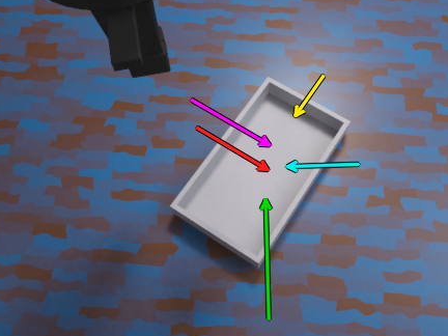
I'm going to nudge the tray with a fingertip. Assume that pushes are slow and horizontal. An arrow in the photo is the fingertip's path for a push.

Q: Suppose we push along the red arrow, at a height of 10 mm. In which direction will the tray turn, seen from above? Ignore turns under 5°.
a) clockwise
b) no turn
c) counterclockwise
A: b
